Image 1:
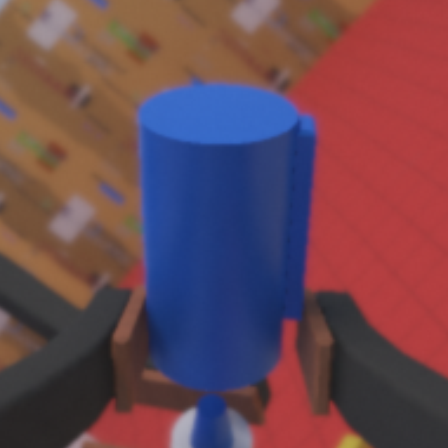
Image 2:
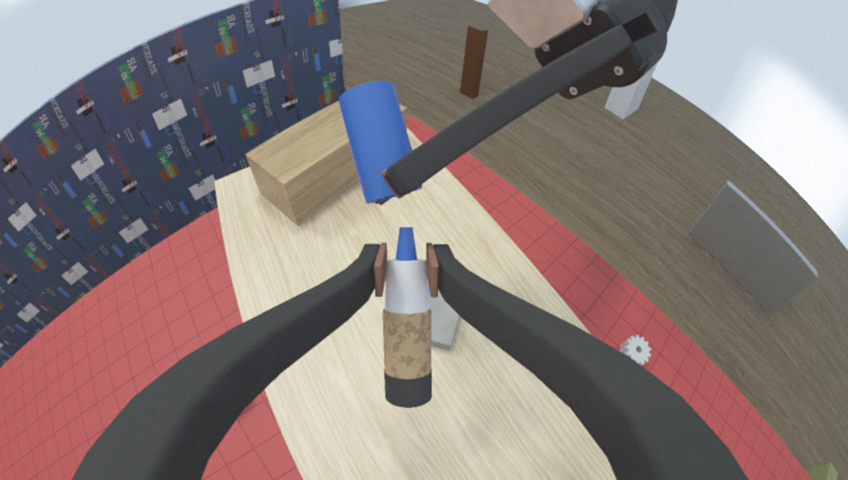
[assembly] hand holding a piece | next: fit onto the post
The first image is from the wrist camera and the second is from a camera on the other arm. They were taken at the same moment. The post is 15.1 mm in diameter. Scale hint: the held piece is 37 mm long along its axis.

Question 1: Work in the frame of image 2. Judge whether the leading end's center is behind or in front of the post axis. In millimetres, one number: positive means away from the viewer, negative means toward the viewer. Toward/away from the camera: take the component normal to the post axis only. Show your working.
Image 2: leading end at [394, 196], post at [406, 227]
Image 1: leading end at [215, 348], post at [211, 406]
Let g be the gap along the axis, d the offset away from image 2's camera, and s the offset to the right in image 2
s ≈ -3.9 mm
In image 2 it looks 10.3 mm out along the axis: 1.0 g - 0.03 d = 10.3
In image 1 it looks 0.6 mm across the axis (right is positive): 0.95 d - 0.3 s = 0.6
Solving: g = 10.3 mm, d = -0.6 mm
Answer: -0.6

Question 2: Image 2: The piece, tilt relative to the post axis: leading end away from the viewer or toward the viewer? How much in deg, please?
away, 5°

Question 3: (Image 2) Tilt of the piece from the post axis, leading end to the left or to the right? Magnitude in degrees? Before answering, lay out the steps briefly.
Leading end at [394, 196]
30 mm back along its center line: [371, 112]
If it were straight, that would be at [395, 112]
The difference has a component of 23.2 px to the left
At about 2.89 px/mm, that's 23.2 / 2.89 = 8.0 mm
Its rear end leans asin(8.0 / 30) = 15° that way, so its leading end points to the right
Answer: right, 15°
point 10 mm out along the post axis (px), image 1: [211, 371]
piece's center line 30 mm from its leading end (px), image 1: [217, 165]
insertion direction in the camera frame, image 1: [-0.06, 0.61, 0.79]
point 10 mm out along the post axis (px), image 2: [406, 197]
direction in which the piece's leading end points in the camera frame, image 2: [0.27, 0.96, 0.11]
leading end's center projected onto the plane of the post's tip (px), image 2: [394, 227]
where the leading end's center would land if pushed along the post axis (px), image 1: [215, 384]

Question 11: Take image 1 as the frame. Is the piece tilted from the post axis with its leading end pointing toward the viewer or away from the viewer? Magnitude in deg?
toward, 16°

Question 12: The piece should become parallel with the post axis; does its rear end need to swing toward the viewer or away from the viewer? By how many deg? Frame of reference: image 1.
toward, 16°
